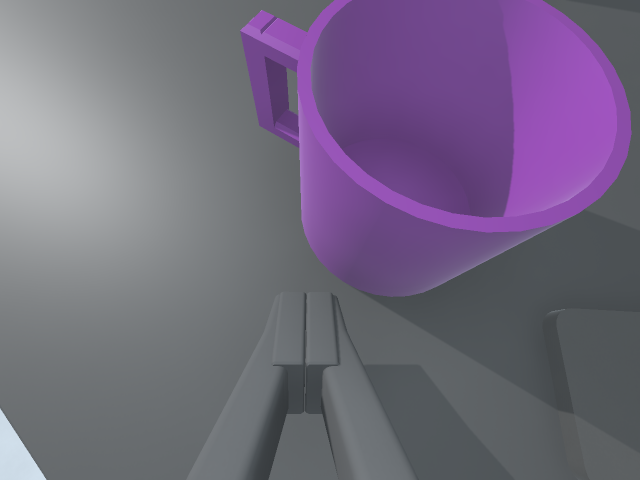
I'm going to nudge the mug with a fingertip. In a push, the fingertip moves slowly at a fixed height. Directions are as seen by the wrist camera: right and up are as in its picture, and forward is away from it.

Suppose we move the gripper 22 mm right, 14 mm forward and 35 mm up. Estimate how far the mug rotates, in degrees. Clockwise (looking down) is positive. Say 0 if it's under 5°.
0

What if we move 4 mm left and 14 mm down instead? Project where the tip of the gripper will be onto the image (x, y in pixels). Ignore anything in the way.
[296, 353]

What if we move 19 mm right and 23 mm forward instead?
[350, 303]

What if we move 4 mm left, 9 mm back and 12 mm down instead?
[294, 356]

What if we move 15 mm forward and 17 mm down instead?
[307, 347]

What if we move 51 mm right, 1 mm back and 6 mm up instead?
[442, 299]
